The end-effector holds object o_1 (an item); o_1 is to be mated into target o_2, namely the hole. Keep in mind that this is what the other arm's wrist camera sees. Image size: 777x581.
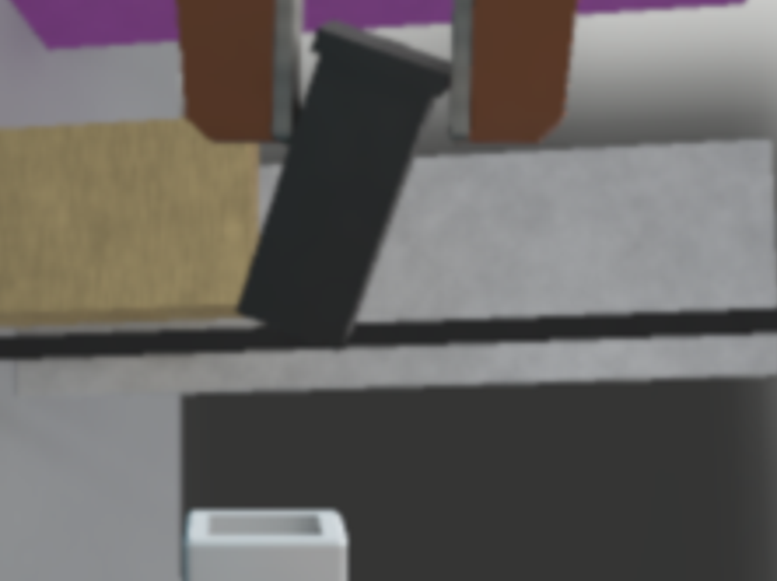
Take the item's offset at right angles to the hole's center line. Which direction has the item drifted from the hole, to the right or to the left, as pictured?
It has drifted to the right.
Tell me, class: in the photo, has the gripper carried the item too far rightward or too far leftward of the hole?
It has carried it too far rightward.
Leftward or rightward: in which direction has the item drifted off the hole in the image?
Rightward
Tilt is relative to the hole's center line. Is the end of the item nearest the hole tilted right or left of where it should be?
left
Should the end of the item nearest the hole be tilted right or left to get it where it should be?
right
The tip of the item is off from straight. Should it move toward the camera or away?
toward
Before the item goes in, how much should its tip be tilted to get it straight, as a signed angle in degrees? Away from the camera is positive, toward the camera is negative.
-13°
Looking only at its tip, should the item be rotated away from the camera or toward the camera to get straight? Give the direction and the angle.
Toward the camera, 13°
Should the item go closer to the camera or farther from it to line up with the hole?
Closer
